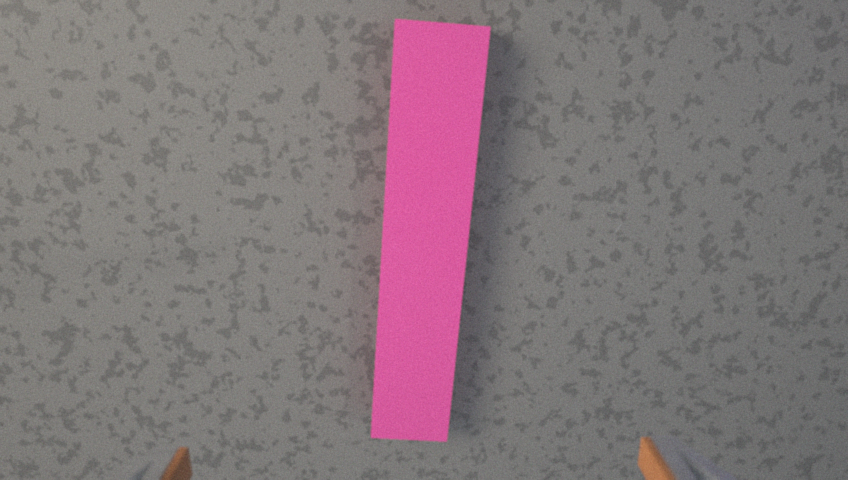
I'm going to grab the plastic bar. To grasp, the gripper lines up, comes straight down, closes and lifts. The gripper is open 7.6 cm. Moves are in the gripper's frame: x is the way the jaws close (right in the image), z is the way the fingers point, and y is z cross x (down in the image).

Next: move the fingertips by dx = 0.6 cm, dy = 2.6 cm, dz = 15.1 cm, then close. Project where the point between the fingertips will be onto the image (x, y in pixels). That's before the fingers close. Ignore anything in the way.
(426, 274)

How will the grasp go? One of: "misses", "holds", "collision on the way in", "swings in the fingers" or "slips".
holds
